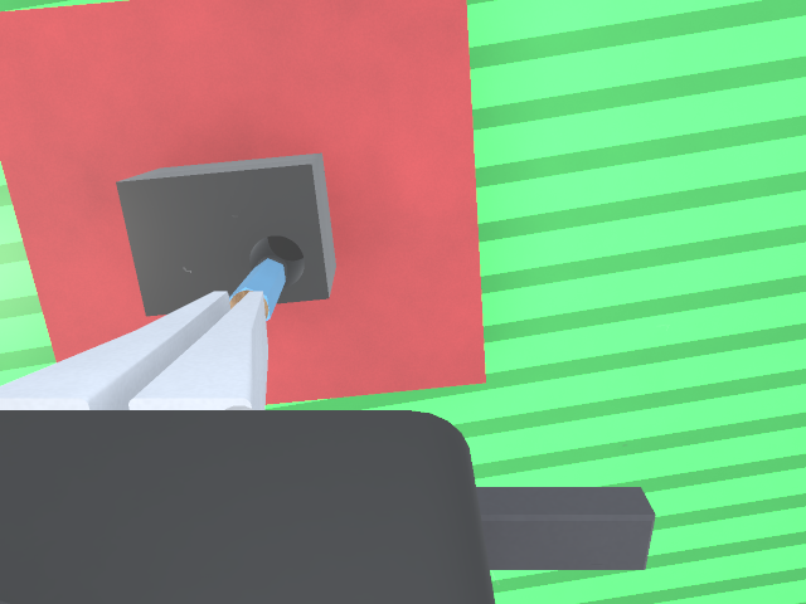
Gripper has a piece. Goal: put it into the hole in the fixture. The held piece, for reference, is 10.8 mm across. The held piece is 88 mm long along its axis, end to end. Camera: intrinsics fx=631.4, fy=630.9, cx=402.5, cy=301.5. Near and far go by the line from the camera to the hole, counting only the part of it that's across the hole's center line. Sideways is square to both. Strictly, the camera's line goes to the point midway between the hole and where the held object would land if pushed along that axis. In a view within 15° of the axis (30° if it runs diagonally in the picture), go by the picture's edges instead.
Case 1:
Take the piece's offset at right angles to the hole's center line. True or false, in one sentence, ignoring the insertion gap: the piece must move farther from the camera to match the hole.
False, it must not move farther from the camera.

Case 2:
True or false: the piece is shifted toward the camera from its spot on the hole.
False

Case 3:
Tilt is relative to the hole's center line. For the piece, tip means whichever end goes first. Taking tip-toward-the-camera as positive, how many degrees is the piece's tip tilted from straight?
-8 degrees

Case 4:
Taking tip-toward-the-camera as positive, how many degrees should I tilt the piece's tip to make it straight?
8 degrees

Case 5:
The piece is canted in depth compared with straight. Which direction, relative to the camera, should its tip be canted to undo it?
Toward the camera
